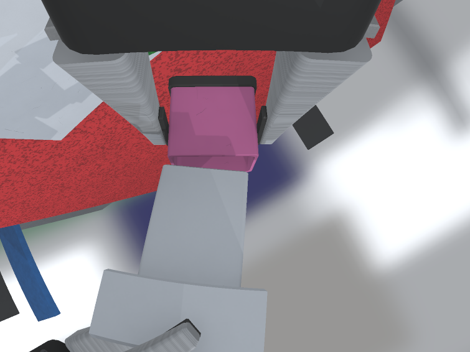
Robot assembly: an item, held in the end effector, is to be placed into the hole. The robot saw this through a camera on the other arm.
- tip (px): [205, 182]
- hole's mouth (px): [213, 164]
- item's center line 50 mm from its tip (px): [190, 290]
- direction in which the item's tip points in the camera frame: [0.11, -0.75, 0.65]
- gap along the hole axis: 12 mm
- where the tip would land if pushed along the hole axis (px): [205, 157]
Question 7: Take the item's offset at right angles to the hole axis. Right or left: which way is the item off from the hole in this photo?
It's off to the left.
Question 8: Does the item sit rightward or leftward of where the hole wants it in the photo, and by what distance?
Leftward, 3 mm
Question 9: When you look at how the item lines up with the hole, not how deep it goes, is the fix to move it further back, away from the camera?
Yes
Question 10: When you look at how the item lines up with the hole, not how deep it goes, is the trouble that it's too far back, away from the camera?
No
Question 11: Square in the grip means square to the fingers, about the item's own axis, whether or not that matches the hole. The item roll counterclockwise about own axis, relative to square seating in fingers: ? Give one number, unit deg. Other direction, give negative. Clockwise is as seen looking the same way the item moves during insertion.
2.0
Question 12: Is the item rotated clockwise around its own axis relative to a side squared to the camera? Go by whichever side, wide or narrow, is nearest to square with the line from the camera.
no
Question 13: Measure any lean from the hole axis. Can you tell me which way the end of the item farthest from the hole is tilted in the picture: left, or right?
Left
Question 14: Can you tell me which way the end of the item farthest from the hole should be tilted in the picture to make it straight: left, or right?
Right
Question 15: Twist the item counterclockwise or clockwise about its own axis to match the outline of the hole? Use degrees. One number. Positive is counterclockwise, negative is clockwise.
-1.2
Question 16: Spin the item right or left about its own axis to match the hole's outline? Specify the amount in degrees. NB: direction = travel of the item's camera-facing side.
right, 1.2°
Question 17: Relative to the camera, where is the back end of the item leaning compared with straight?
Toward the camera
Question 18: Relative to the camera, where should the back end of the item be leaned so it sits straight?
Away from the camera
